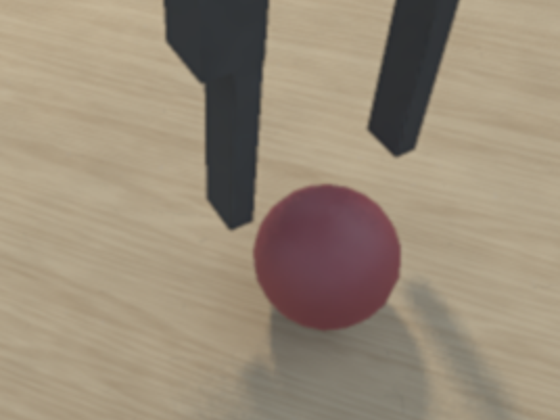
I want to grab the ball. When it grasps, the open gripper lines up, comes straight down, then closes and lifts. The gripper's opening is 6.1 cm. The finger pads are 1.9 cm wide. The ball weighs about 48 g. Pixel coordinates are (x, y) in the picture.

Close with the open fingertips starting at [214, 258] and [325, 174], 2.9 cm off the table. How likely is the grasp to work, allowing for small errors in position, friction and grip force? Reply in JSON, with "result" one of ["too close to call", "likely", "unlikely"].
{"result": "too close to call"}
